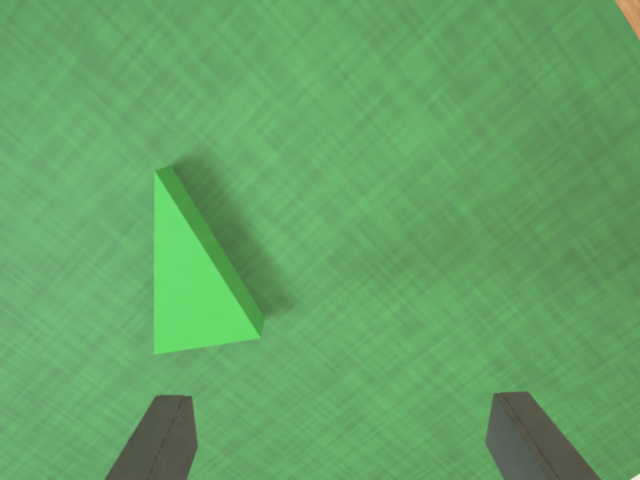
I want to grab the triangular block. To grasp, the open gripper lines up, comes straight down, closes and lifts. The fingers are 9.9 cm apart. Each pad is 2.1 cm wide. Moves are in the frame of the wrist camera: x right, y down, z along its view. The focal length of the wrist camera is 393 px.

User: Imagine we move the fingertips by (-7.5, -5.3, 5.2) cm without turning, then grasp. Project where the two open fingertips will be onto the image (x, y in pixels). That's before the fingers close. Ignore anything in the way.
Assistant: (69, 257) and (281, 256)

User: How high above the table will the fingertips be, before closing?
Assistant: 0.6 cm

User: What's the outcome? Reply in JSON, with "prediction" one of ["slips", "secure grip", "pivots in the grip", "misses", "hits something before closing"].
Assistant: {"prediction": "secure grip"}

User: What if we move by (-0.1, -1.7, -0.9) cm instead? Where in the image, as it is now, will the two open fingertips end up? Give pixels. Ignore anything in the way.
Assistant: (182, 379) and (497, 376)
